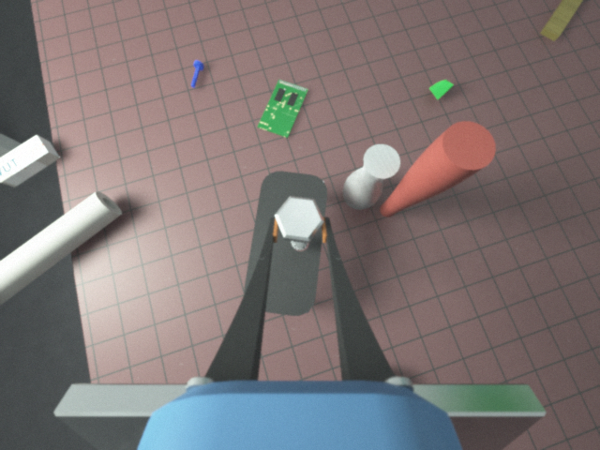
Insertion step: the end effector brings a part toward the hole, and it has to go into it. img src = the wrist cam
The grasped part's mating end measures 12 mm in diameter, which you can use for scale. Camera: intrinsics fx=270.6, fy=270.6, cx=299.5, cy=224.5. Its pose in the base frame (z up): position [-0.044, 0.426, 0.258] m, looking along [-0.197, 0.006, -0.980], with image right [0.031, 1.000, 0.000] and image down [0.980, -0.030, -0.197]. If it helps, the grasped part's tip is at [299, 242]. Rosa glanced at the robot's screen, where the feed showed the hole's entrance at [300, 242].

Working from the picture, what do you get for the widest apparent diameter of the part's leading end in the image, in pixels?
16

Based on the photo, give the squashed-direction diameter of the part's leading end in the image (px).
16

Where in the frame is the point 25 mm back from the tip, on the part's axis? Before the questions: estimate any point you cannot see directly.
[299, 236]

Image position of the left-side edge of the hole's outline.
[291, 242]

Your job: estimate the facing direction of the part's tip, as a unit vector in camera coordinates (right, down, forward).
[0.00, 0.20, 0.98]

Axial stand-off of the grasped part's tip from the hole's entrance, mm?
Hard to tell when looking along the axis: about 0 to 20 mm. A side view would help.

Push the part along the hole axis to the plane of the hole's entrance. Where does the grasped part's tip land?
[299, 243]

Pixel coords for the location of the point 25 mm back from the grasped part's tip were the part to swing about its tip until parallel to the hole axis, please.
[299, 236]

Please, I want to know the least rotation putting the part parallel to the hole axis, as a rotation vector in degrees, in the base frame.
[0, 0, 0]

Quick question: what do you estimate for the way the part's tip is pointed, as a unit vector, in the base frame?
[0.00, 0.00, -1.00]

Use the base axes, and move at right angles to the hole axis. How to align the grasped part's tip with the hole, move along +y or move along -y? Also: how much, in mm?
0.5 mm +y

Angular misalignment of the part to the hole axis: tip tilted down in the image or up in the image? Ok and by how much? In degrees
0°
